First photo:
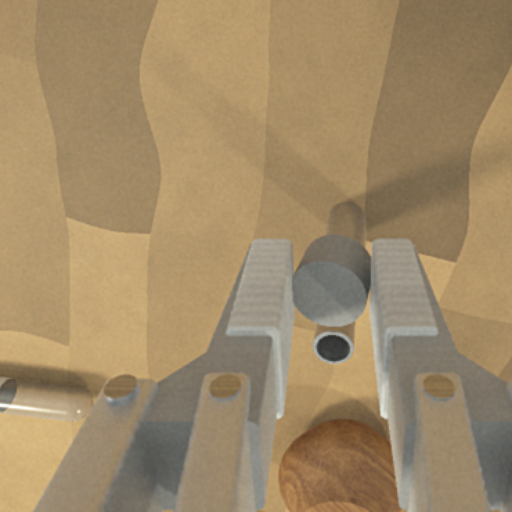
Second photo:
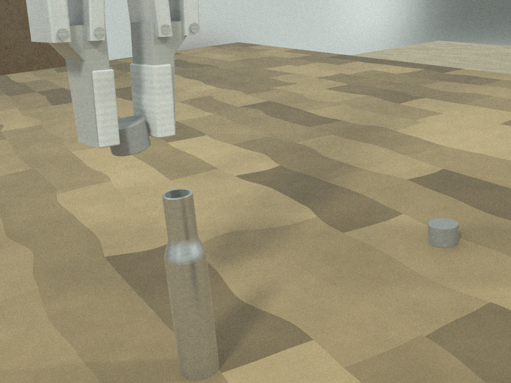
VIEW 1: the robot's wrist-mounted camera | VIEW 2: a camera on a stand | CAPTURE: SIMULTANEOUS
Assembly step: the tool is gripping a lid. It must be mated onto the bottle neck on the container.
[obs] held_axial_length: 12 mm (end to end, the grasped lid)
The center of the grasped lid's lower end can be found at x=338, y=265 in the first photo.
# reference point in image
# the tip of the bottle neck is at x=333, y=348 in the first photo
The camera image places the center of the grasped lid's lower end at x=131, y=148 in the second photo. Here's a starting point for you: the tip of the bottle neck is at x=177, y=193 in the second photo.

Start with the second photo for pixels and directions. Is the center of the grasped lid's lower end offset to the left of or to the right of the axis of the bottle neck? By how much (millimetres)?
16.5 mm left
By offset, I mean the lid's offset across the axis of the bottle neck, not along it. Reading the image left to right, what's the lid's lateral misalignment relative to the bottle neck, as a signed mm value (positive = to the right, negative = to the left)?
-16.5 mm
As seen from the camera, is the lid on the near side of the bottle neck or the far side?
far
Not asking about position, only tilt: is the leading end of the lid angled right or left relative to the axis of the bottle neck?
Right
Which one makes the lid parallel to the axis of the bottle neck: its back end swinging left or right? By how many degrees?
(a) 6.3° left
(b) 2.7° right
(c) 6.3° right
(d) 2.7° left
c
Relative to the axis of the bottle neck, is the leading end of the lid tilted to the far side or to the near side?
Far side
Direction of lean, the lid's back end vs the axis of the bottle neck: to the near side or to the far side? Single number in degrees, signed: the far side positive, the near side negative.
-4.2
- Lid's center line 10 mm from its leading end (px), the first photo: x=329, y=289
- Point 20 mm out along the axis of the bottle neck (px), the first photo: x=327, y=401
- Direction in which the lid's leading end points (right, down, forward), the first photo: [0.21, -0.39, 0.90]
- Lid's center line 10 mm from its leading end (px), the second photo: x=125, y=127
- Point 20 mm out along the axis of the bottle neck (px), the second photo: x=171, y=146
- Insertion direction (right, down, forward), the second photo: [0.08, 0.94, 0.33]
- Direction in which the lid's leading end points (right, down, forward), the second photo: [0.17, 0.90, 0.41]
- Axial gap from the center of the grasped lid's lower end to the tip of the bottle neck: 12.6 mm
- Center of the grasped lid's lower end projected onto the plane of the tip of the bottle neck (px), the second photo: x=135, y=175
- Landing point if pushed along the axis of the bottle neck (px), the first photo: x=341, y=239
